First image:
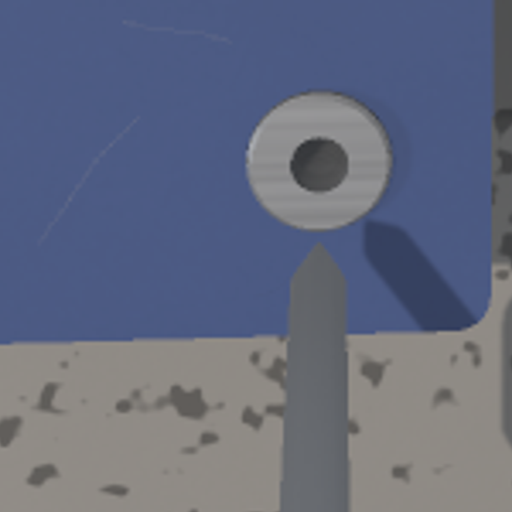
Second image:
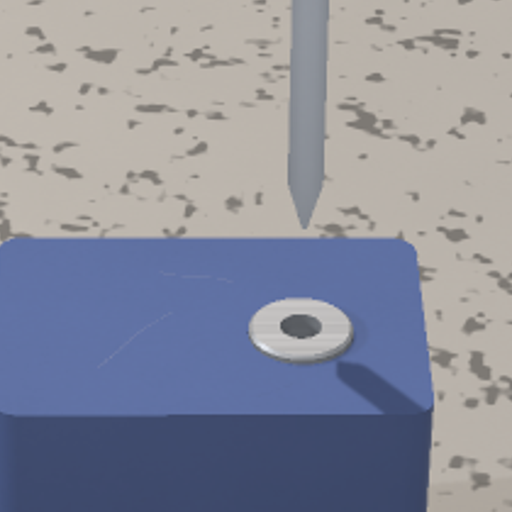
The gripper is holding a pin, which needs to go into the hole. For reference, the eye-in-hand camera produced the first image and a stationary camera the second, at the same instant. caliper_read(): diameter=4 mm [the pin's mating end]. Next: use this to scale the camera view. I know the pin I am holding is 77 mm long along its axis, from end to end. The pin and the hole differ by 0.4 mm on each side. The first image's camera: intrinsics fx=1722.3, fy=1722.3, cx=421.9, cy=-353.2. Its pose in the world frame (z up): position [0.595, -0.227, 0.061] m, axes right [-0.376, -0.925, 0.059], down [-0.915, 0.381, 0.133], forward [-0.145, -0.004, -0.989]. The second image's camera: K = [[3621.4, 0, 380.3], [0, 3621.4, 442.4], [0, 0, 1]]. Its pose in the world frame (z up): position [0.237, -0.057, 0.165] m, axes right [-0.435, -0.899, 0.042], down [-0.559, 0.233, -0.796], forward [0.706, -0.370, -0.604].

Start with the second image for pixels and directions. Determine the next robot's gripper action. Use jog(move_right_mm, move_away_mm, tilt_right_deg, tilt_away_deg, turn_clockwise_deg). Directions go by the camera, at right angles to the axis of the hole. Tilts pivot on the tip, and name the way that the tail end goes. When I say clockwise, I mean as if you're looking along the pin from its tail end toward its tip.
jog(0.0, 0.2, 0, 0, 0)
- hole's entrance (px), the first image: [319, 165]
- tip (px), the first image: [318, 246]
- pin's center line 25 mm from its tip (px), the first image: [315, 445]
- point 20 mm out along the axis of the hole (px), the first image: [319, 286]
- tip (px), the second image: [304, 228]
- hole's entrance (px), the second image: [301, 326]
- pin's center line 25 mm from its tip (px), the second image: [309, 34]
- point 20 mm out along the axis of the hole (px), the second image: [306, 178]
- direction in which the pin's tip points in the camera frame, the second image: [-0.04, 0.80, 0.60]
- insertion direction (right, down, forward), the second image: [-0.04, 0.80, 0.60]
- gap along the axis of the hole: 13.6 mm
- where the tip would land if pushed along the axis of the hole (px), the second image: [300, 327]
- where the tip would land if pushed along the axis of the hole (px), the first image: [318, 167]
